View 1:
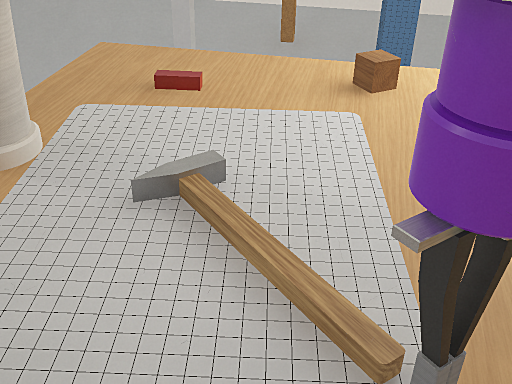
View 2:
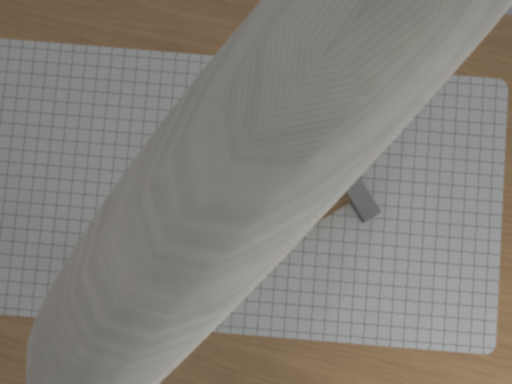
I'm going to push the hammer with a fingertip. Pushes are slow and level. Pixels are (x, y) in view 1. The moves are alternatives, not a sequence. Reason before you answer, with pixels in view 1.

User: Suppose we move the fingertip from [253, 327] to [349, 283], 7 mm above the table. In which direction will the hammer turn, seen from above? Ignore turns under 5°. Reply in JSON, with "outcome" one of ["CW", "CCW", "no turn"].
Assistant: Center of mass: [197, 185]
Looking along the push, its line passes 164 mm right of the center of mass.
Pushing on the right turns it counterclockwise.
Answer: {"outcome": "CCW"}

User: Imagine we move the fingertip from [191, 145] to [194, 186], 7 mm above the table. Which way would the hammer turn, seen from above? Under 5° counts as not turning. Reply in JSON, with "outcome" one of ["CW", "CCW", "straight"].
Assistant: Center of mass: [197, 185]
Looking along the push, its line passes 2 mm right of the center of mass.
That leaves almost no lever to turn it.
Answer: {"outcome": "straight"}

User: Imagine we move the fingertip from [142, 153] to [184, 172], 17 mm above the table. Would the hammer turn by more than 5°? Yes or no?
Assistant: Center of mass: [197, 185]
Looking along the push, its line passes 1 mm left of the center of mass.
That leaves almost no lever to turn it.
Answer: No

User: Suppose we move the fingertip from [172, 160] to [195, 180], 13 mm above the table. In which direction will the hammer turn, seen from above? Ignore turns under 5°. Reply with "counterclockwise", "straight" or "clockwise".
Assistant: Center of mass: [197, 185]
Looking along the push, its line passes 1 mm left of the center of mass.
That leaves almost no lever to turn it.
Answer: straight
